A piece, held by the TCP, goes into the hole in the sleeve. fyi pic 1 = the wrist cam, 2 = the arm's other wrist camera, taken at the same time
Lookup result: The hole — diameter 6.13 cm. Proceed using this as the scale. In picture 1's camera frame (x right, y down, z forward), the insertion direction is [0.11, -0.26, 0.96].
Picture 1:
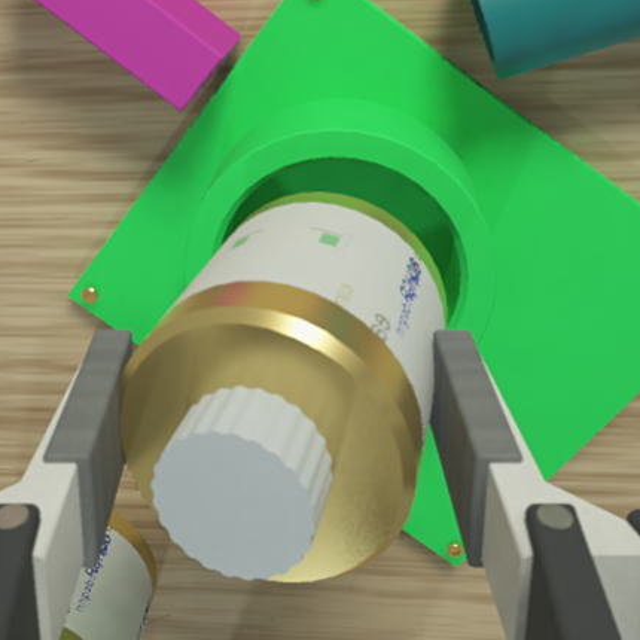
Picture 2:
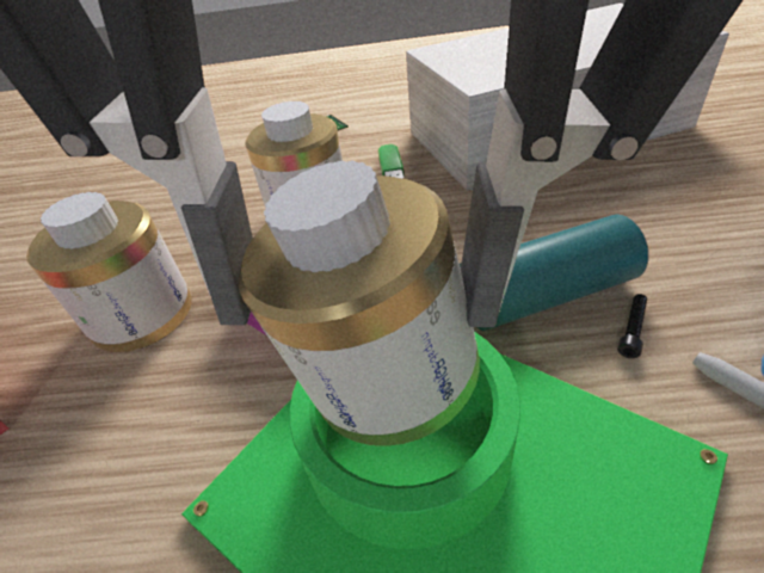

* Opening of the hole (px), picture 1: (337, 279)
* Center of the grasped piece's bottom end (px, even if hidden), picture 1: (330, 298)
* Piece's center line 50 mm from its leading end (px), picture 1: (267, 429)
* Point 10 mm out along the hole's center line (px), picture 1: (335, 298)
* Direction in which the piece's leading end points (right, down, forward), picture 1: [0.28, -0.25, 0.93]
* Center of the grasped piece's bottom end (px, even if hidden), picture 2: (395, 370)
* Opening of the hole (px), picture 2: (402, 395)
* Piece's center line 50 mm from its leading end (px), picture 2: (346, 256)
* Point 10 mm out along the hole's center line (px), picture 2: (399, 378)
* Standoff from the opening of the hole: 12 mm
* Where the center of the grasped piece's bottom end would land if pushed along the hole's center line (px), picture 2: (398, 392)
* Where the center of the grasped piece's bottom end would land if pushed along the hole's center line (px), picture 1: (333, 274)

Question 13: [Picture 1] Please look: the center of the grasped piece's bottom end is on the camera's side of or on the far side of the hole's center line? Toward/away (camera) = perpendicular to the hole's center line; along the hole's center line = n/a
Camera's side

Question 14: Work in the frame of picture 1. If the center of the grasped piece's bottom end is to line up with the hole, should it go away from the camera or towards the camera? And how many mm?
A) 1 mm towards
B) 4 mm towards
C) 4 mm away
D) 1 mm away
D

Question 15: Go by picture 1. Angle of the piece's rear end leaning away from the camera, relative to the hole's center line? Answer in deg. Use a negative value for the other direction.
1.1

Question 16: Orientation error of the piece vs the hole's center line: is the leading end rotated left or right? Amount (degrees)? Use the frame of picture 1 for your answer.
Right, 10.0°

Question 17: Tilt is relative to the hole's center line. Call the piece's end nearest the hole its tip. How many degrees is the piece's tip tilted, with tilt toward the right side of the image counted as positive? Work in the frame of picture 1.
10.0°
